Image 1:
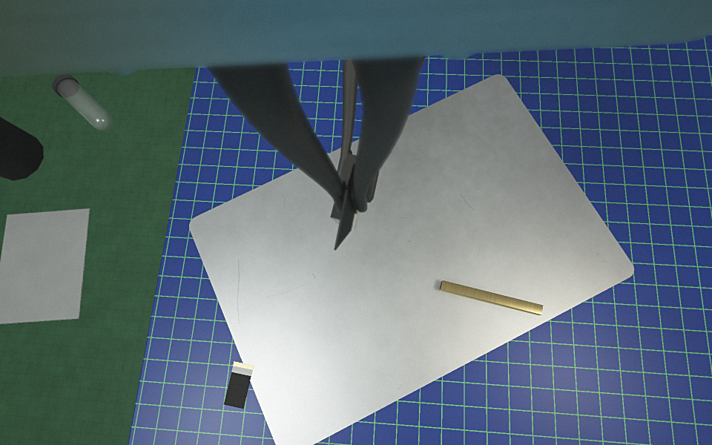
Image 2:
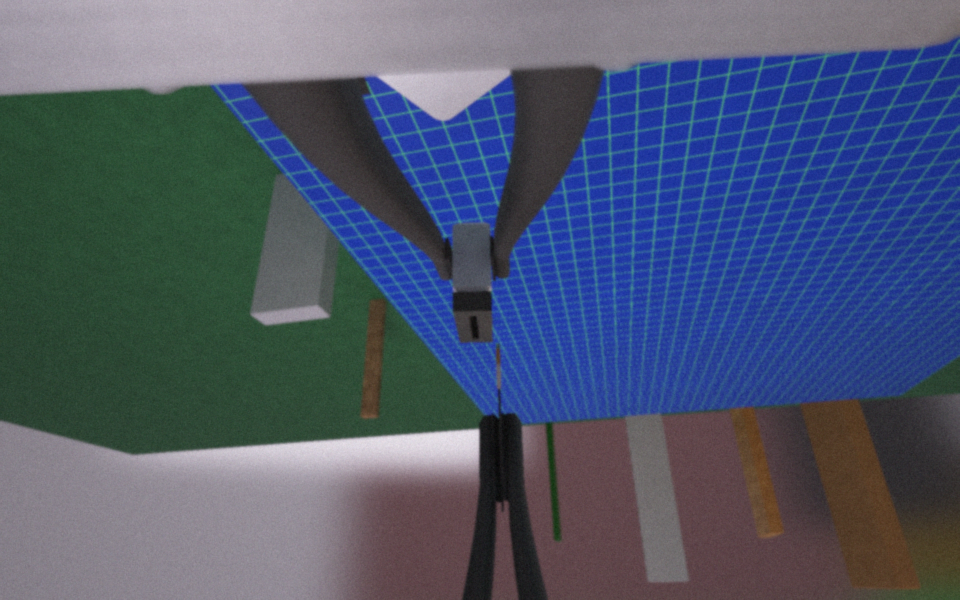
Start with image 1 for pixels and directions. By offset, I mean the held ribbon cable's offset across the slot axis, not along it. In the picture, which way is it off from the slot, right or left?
right

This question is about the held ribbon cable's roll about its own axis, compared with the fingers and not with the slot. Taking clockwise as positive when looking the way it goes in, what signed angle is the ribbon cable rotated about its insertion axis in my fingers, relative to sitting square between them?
13.8°

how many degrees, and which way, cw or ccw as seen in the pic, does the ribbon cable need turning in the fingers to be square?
13.8° ccw

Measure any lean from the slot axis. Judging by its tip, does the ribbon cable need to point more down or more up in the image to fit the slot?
down

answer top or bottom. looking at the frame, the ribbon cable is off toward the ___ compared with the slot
bottom

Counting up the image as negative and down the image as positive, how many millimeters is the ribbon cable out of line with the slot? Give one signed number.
+7.0 mm

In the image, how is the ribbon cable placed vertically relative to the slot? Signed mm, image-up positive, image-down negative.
-7.0 mm

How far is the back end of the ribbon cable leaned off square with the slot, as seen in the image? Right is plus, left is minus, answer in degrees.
-4.2°
